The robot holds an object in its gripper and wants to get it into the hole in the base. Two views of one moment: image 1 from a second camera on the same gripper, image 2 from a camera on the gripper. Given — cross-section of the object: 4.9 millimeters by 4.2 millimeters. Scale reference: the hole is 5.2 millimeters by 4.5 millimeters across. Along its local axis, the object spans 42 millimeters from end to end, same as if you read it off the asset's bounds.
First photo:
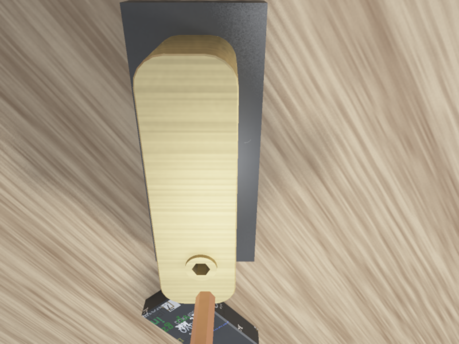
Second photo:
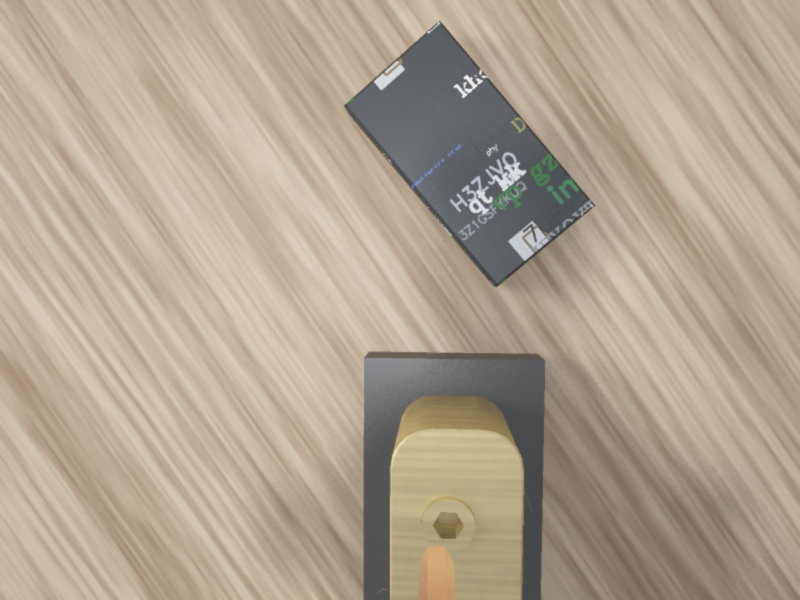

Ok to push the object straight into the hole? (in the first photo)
Not yet. Move the object 0.18 cm left and 0.10 cm farther from the camera. Then push it straight in.
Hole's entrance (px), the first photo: [200, 269]
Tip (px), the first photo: [205, 296]
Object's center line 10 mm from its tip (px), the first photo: [202, 332]
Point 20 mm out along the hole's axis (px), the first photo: [194, 334]
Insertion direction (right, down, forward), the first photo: [0.00, -0.49, 0.87]
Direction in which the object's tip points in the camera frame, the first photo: [0.01, -0.51, 0.86]
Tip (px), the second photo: [436, 559]
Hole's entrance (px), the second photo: [448, 525]
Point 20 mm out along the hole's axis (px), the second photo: [451, 592]
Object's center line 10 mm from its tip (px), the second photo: [437, 596]
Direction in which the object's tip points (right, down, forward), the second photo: [0.05, -0.04, 1.00]
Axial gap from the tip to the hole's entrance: 0.99 cm
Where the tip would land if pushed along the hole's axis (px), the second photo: [436, 530]
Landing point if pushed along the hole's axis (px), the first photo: [207, 267]
